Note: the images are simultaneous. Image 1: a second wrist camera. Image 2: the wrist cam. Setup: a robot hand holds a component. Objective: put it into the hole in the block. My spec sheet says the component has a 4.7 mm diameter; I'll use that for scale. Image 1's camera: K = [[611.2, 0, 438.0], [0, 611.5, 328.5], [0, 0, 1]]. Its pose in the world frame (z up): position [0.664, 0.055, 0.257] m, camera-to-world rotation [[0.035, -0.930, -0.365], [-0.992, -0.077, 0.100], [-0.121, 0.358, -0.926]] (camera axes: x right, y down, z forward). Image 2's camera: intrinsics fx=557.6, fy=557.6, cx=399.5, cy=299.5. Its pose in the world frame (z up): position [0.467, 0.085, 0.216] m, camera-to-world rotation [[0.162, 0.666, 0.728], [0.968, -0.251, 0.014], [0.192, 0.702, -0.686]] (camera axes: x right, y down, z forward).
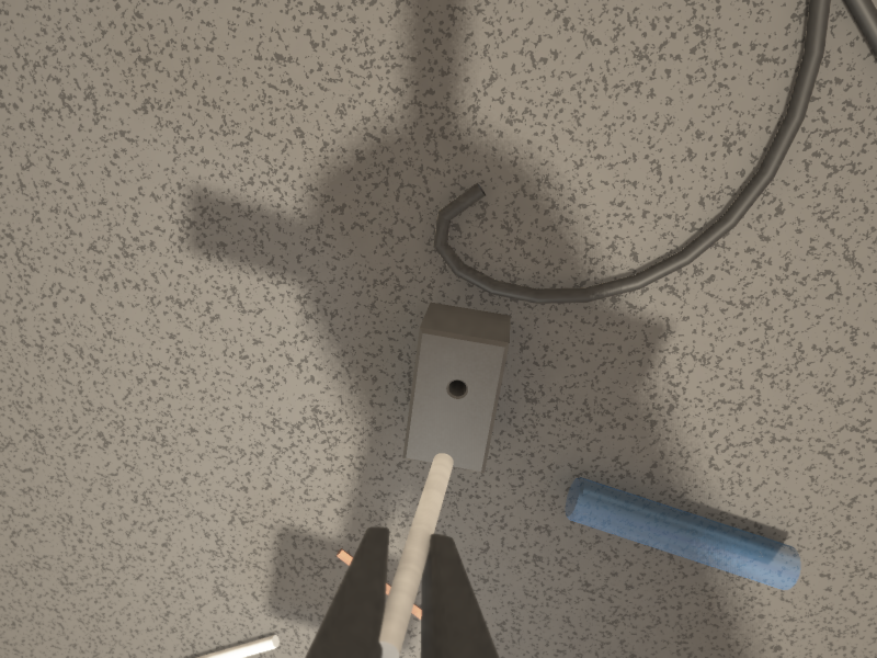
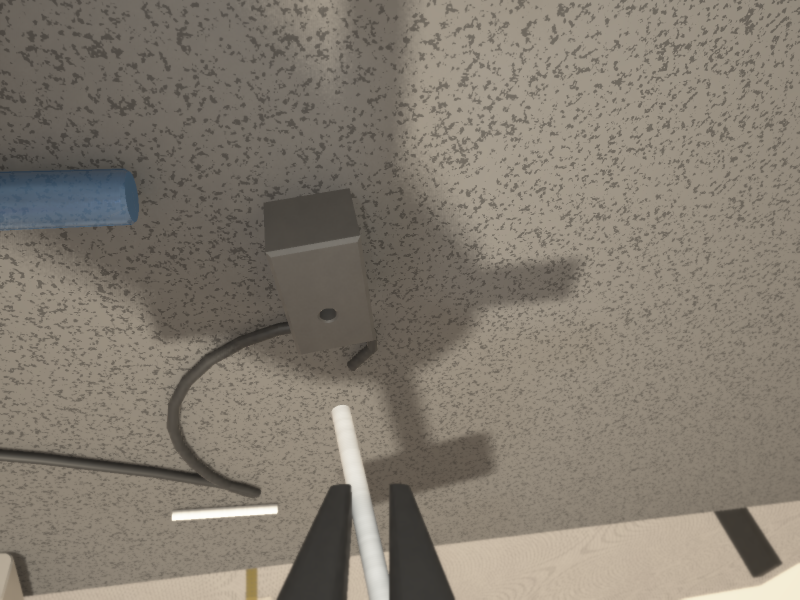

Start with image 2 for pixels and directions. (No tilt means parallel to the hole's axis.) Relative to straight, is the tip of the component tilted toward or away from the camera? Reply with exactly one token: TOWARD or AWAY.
AWAY
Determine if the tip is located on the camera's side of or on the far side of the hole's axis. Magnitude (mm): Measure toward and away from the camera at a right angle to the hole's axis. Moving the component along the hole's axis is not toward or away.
1.5 mm to the camera's side
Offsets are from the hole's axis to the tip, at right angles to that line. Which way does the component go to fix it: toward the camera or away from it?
Away from the camera, 1.5 mm.
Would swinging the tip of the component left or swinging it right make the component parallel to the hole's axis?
Right
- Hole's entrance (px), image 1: [457, 389]
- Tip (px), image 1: [443, 461]
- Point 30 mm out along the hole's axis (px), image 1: [445, 446]
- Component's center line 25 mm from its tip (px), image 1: [419, 538]
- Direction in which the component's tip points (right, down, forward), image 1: [0.19, -0.41, 0.89]
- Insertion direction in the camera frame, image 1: [0.12, -0.36, 0.93]
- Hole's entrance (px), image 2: [328, 315]
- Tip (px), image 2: [340, 411]
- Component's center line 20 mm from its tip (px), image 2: [356, 481]
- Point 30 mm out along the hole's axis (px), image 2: [340, 400]
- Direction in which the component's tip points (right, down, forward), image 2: [-0.25, -0.64, 0.73]
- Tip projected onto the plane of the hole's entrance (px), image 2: [326, 312]
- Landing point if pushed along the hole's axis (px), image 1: [457, 393]
